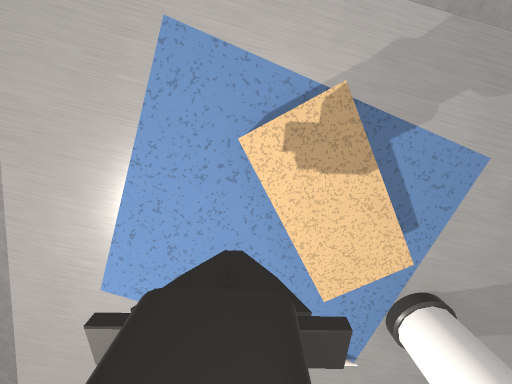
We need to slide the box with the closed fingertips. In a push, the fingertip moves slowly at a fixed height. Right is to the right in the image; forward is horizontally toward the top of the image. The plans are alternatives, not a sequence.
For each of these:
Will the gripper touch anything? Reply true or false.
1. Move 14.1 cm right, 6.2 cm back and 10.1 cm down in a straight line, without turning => true
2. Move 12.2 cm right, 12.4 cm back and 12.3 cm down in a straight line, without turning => true
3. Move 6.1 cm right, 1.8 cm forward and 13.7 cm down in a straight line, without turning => true
